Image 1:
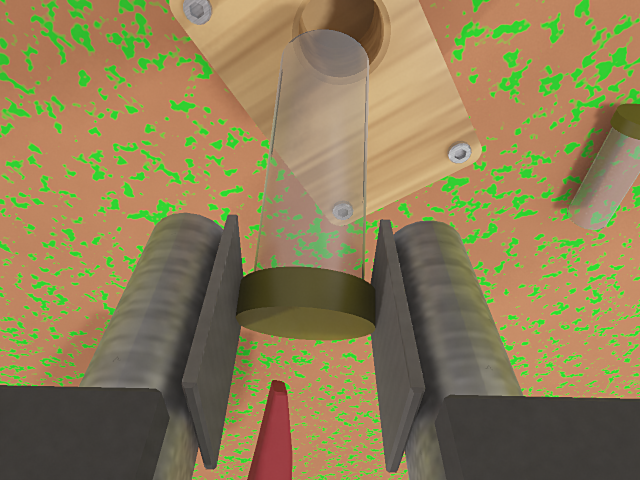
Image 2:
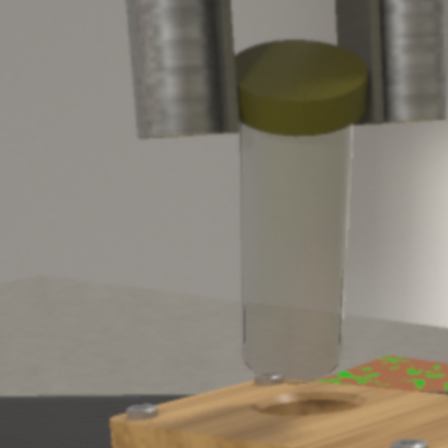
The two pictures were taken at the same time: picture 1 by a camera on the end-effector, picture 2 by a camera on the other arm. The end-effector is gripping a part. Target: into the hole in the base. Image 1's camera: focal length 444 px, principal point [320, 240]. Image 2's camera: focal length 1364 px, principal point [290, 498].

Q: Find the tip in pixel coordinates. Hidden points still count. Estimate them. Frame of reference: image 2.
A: [291, 356]
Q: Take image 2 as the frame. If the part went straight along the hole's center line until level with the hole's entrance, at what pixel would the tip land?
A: [294, 408]
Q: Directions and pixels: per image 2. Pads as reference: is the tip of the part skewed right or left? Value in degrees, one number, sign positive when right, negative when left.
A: 3
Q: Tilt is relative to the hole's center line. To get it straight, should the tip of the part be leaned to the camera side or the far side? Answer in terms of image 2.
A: Lean it 27° to the camera side.
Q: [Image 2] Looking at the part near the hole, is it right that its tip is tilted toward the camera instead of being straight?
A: No
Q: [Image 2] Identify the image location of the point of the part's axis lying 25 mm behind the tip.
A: [294, 238]
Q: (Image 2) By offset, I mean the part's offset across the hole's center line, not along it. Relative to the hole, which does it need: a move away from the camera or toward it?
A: away
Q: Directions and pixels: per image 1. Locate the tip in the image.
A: [325, 62]
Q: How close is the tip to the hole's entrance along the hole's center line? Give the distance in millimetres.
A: 10 mm
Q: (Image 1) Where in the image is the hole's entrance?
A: [341, 35]
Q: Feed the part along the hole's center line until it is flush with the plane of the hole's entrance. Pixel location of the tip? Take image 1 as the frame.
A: [324, 49]
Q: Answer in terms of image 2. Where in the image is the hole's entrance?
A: [308, 403]
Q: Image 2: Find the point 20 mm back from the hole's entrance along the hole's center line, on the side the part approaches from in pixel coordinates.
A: [302, 296]
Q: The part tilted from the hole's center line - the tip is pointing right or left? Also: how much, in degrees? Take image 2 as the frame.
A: Left, 4 degrees
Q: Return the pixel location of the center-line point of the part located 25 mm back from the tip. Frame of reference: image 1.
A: [317, 163]
